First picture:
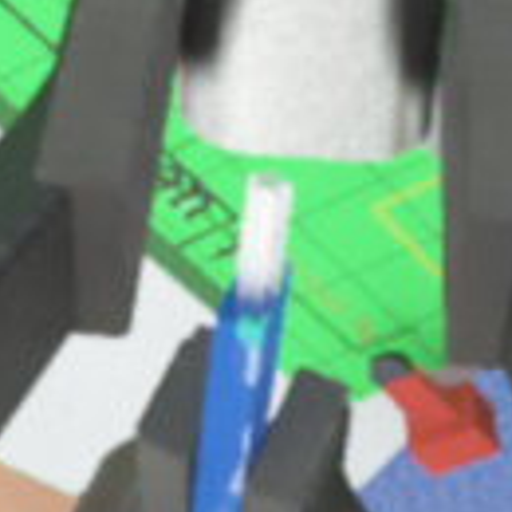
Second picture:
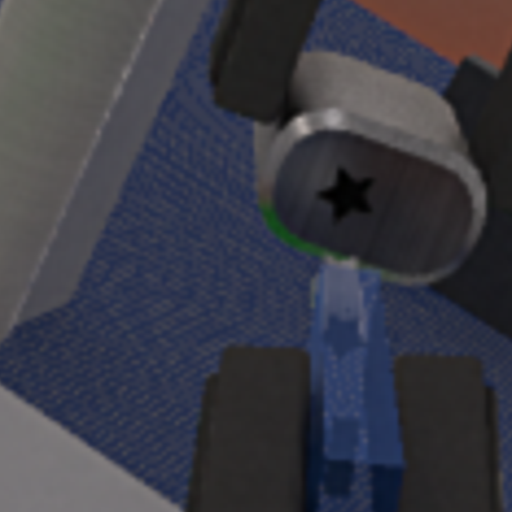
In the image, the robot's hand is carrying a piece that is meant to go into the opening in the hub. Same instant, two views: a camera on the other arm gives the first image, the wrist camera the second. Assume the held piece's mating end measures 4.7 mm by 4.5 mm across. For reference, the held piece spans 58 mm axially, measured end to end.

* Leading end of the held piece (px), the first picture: (269, 181)
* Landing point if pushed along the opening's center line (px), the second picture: (331, 229)

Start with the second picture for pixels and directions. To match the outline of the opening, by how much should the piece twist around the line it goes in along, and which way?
Clockwise, 13.4°.

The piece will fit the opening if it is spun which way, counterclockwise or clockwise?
clockwise

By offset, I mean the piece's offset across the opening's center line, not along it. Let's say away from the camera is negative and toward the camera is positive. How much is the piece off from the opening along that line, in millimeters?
-3 mm

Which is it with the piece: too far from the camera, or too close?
Too far from the camera, 3 mm.
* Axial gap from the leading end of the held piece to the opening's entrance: 13 mm

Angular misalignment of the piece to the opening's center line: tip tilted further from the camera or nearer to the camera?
Further

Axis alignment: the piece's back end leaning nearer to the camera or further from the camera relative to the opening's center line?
Nearer
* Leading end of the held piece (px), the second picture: (338, 272)
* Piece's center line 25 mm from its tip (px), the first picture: (246, 350)
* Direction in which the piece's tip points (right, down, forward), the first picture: [0.10, -0.81, -0.58]
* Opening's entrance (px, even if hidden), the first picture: (275, 109)

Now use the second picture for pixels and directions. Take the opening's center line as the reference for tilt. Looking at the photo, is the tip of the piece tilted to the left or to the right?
To the right.

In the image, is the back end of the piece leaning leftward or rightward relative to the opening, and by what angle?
Leftward, 1.8°
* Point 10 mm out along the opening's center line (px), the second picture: (353, 227)
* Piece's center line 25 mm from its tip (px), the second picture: (343, 362)
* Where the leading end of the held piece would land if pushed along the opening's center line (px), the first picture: (275, 82)
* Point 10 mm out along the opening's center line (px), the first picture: (270, 186)
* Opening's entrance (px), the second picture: (347, 196)

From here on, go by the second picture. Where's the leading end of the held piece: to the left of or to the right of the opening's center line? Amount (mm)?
2 mm left
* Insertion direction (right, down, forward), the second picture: [-0.07, -0.43, 0.90]

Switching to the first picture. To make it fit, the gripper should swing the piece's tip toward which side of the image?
Left

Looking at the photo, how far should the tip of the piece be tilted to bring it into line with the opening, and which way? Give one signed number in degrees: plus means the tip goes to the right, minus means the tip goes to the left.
-3.0°

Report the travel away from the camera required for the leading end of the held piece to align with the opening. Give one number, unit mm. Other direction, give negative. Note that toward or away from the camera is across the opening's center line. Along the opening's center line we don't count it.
-4

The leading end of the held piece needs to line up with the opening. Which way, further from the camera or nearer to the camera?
Nearer
